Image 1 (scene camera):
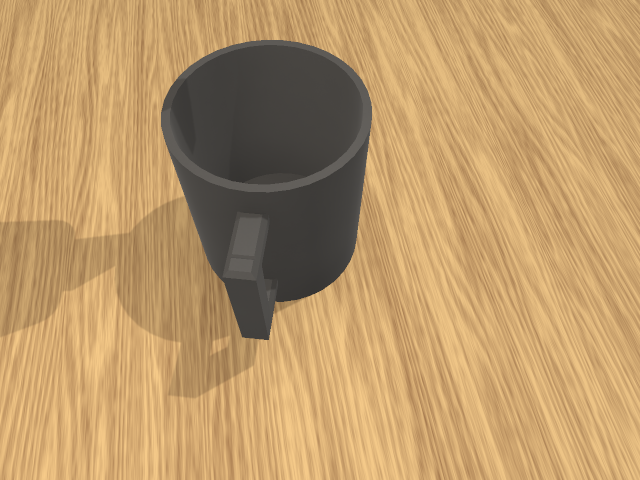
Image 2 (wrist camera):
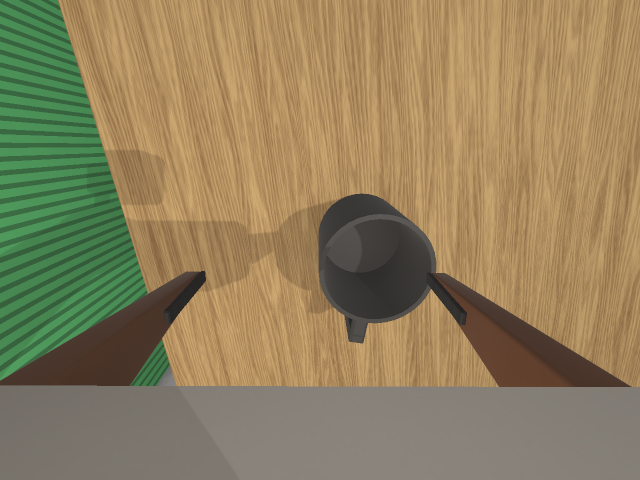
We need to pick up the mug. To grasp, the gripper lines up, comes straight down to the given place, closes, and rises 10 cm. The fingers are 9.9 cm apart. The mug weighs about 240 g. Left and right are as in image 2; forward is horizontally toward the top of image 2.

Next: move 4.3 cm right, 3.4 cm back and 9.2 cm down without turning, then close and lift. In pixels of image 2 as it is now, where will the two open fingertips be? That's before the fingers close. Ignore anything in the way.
(308, 268) and (437, 269)

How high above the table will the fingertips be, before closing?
7.3 cm

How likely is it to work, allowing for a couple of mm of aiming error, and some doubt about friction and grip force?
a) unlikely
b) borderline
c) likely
c

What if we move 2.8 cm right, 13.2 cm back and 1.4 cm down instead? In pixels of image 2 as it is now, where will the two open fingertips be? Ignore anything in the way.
(282, 463) and (441, 463)

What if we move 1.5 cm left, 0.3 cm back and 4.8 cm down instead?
(208, 248) and (373, 249)

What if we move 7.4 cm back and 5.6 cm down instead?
(245, 342) and (388, 342)
